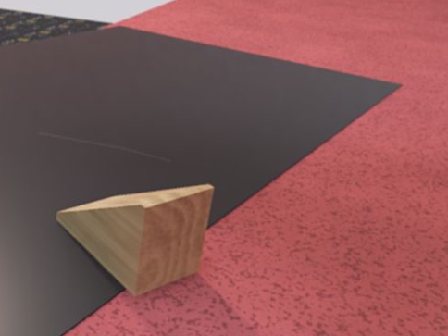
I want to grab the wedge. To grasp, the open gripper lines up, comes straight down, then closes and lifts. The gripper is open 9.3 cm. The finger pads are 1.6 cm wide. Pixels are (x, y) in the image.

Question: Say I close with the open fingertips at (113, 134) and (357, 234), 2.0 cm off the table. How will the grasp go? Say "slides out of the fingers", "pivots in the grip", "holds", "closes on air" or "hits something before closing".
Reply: closes on air
